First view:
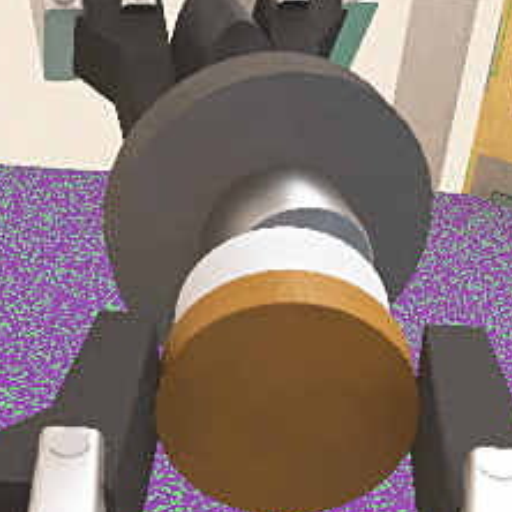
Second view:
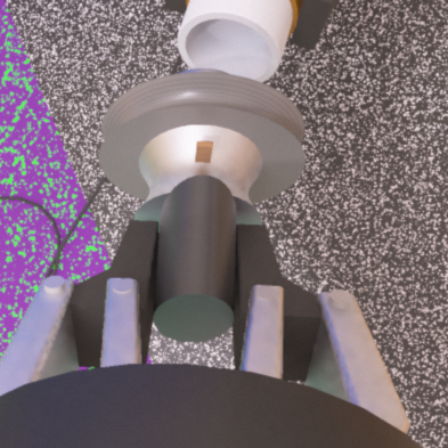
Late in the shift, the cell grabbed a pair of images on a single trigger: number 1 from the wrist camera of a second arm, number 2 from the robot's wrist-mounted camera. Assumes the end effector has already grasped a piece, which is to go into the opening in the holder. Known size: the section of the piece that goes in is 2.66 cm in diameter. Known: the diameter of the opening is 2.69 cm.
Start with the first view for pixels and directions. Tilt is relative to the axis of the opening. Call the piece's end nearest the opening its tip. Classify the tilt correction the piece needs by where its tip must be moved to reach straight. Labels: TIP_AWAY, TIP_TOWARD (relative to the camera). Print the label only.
TIP_TOWARD
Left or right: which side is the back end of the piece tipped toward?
Left
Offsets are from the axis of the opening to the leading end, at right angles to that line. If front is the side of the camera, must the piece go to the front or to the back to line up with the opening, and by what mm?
To the front, 1.4 mm.
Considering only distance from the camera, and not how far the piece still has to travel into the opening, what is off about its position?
It is too far from the camera
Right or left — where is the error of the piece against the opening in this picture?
Right
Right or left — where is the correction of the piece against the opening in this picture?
Left
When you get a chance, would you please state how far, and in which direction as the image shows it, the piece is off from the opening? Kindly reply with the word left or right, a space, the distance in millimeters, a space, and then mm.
right 2.9 mm
